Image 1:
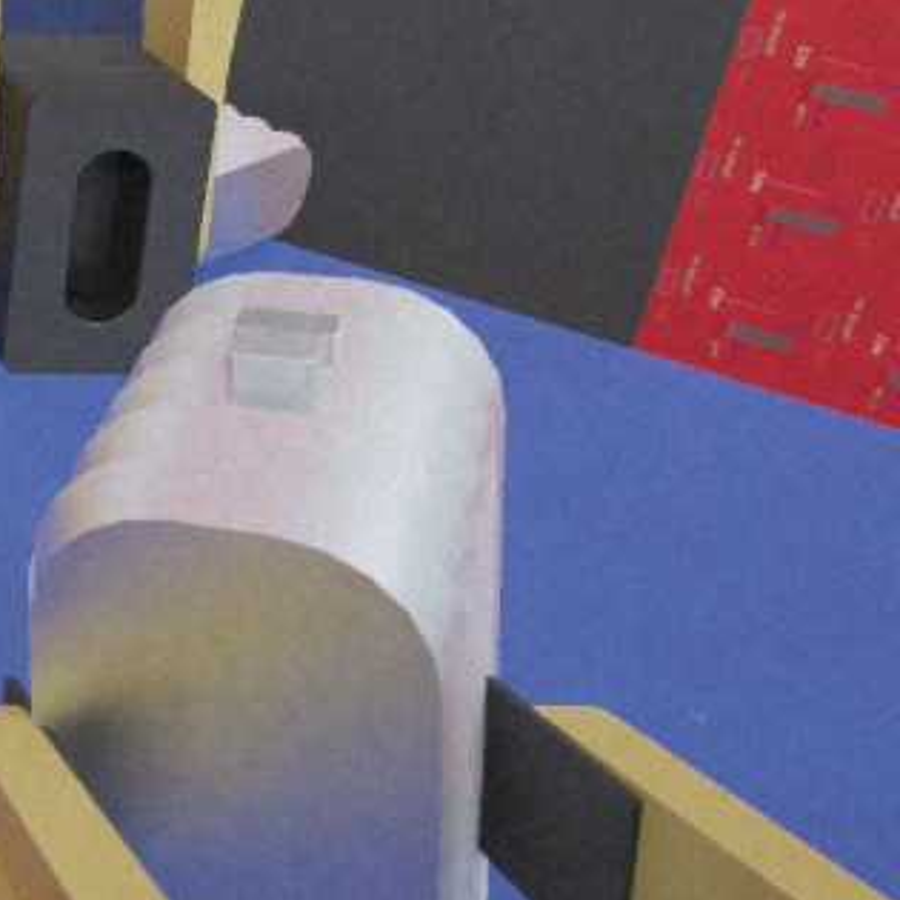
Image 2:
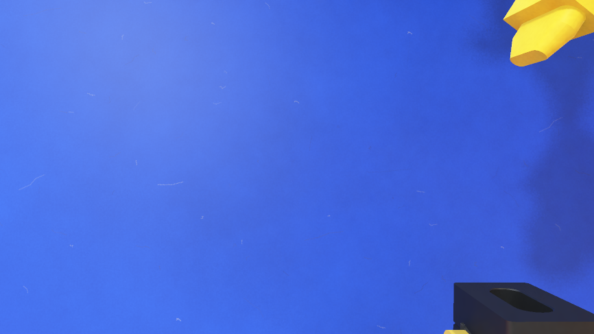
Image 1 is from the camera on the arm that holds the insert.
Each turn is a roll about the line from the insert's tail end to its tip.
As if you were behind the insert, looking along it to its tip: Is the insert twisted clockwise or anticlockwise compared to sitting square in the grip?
anticlockwise
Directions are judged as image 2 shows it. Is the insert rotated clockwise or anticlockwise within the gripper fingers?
clockwise
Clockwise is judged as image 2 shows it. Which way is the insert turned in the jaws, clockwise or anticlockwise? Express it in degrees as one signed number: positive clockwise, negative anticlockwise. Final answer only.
7
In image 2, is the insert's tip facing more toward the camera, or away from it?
toward
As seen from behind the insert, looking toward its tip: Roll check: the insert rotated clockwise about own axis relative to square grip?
no
